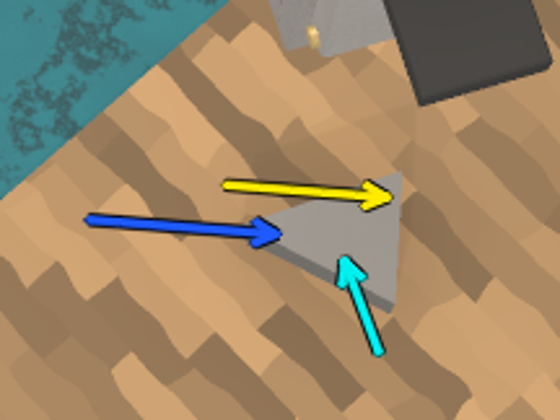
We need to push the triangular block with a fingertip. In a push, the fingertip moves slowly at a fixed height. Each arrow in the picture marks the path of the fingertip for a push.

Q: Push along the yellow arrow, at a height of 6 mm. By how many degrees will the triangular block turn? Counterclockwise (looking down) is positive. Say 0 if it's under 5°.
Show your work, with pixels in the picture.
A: The push goes from (226, 184) to (386, 197).
In the picture, it goes mostly right.
The center of mass is at (343, 238).
The push's line passes above the center of mass.
Pushing right, above the center of mass, turns it clockwise.
Answer: -10
